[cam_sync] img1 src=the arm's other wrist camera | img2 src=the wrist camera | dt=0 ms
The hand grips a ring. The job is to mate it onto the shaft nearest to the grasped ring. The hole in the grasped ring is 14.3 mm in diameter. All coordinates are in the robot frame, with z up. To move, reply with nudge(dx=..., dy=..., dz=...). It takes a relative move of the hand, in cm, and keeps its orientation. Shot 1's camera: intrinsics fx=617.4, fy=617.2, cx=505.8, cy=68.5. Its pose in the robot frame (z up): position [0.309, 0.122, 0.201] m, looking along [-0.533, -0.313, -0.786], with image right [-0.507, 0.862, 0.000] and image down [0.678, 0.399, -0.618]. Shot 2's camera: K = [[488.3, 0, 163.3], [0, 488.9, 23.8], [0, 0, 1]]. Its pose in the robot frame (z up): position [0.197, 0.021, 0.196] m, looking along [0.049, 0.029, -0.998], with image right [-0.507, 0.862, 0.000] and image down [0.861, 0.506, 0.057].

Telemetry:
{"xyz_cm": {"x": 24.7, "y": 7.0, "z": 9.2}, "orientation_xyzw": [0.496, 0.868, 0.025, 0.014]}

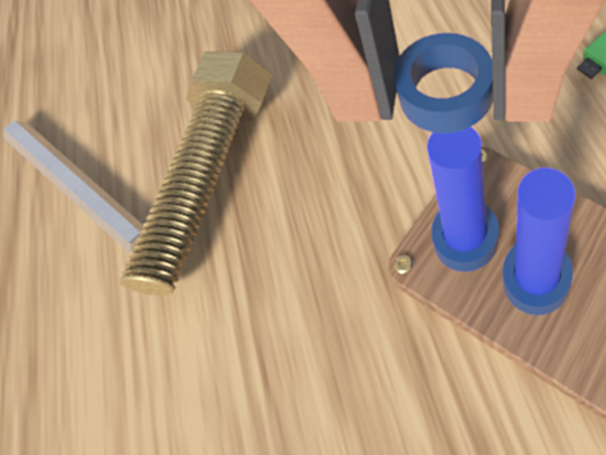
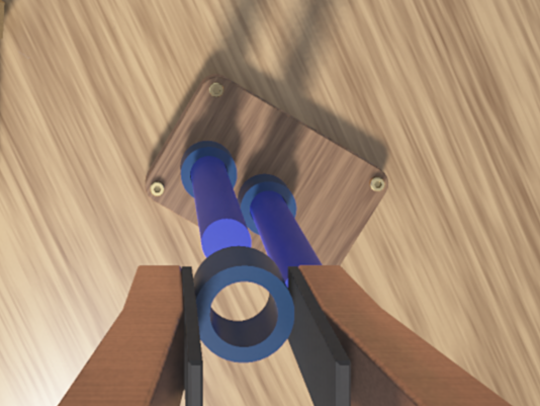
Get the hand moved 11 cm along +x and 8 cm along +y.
nudge(dx=11.0, dy=8.0, dz=0.0)
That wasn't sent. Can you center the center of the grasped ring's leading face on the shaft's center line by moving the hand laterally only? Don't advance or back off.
nudge(dx=0.0, dy=0.0, dz=0.0)
